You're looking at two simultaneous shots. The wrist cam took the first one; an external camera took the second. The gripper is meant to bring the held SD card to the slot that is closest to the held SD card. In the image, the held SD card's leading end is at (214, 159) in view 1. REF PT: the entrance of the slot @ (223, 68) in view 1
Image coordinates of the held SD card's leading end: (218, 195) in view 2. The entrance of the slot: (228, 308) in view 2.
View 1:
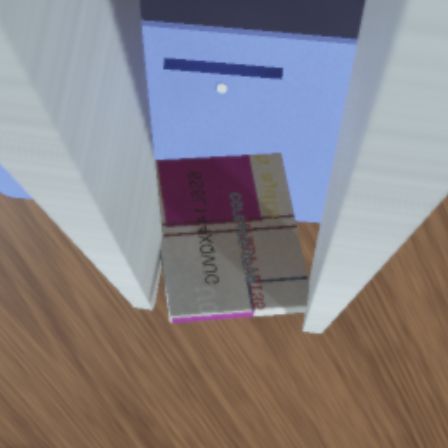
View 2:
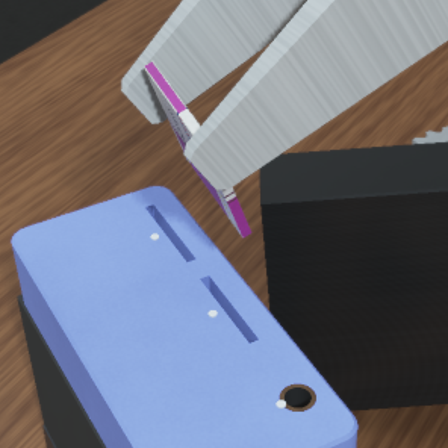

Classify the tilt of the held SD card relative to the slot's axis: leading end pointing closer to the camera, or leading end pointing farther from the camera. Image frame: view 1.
Closer

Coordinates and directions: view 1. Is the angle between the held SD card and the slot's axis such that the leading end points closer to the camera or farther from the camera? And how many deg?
Closer, 20°

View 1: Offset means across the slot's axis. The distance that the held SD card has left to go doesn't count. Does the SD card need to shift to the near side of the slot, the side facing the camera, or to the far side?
near

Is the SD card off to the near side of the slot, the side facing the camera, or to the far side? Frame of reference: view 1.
far

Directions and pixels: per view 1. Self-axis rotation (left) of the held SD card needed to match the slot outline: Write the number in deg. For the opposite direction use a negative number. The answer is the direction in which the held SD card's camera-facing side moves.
0

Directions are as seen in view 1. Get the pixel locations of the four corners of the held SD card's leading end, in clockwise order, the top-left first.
(148, 159), (281, 151), (279, 159), (148, 167)

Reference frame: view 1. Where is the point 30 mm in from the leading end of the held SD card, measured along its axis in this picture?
(240, 304)

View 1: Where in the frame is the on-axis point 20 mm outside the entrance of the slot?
(218, 117)

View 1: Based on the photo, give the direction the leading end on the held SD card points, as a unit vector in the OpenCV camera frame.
[-0.15, -0.92, 0.37]

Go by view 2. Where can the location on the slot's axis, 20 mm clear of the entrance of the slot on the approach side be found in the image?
(225, 240)

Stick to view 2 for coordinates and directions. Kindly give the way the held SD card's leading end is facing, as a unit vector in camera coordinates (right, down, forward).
[0.18, 0.47, 0.87]

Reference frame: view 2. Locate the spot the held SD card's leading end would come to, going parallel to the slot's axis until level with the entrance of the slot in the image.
(223, 310)

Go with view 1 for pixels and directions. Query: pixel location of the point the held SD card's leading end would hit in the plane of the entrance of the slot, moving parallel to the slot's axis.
(223, 74)

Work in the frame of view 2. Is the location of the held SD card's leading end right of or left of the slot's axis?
Left

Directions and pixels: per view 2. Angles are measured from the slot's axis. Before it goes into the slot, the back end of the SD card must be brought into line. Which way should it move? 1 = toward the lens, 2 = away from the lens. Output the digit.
2

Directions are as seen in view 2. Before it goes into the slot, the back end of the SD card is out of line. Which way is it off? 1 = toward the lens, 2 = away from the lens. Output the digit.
1
